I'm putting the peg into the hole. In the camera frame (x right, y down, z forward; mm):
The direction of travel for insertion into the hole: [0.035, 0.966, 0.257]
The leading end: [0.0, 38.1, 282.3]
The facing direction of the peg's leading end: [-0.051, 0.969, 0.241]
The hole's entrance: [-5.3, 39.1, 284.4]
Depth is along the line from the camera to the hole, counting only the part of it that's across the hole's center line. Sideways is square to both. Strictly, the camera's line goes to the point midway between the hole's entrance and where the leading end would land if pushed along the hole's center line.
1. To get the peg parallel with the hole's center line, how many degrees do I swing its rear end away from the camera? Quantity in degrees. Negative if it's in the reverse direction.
-0.8
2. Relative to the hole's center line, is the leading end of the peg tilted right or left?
Left
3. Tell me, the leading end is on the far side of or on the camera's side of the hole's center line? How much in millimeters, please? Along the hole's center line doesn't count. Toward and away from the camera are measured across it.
Camera's side, 2 mm
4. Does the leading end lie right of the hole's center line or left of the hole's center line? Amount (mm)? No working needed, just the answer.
Right, 5 mm
